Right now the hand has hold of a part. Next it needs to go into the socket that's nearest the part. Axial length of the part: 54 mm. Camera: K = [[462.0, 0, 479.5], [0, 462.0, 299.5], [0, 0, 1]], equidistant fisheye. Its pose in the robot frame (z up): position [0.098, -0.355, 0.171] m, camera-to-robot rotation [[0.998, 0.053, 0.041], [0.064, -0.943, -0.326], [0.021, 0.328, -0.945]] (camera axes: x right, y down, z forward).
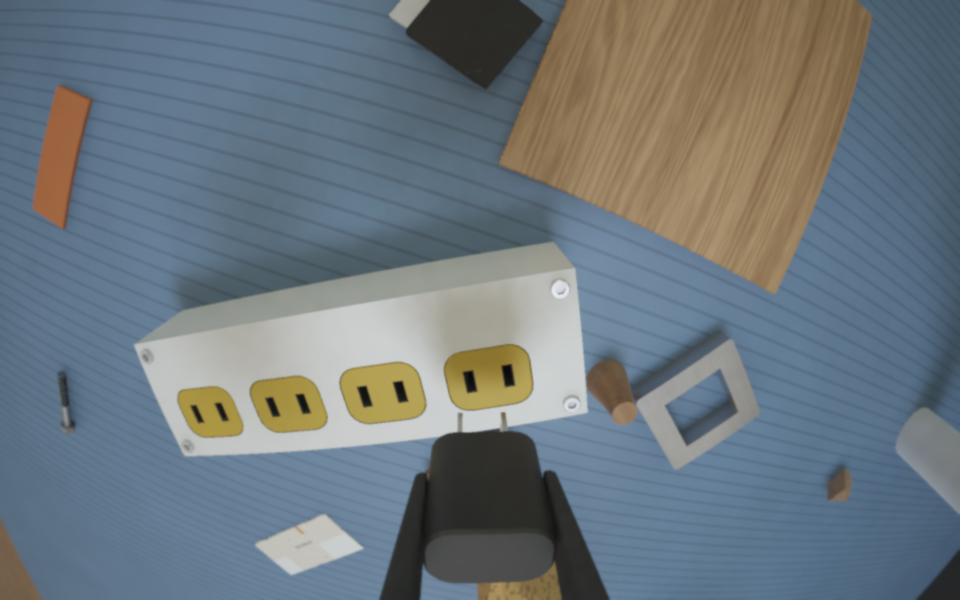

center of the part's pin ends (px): (481, 420)
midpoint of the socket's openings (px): (489, 378)
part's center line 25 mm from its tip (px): (484, 473)
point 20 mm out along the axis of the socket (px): (491, 412)
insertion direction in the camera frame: [-0.02, -0.33, 0.94]
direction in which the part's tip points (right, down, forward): [-0.03, -0.33, 0.95]
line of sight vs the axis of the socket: 29 deg

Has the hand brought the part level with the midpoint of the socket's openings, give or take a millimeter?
no
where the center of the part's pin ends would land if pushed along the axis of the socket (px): (480, 392)
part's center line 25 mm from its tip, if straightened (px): (483, 474)
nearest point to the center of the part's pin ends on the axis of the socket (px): (491, 406)

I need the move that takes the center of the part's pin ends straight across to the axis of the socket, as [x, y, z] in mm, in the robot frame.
[2.6, 5.2, 0.0]

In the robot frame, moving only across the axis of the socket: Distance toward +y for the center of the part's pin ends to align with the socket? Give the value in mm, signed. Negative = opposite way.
5.2

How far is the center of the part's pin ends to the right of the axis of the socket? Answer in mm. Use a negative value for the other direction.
-3.2

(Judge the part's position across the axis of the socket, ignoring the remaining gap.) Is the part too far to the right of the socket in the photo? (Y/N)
N

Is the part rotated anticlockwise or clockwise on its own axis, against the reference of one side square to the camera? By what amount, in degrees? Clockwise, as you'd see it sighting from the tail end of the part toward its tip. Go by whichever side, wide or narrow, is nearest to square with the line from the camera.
3 deg clockwise

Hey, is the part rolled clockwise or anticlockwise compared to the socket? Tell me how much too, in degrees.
10 deg clockwise

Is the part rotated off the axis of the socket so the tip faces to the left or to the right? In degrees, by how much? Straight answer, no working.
0 deg

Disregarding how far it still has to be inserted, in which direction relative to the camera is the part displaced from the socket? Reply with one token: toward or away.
away

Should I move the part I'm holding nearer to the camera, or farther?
I should move it nearer.
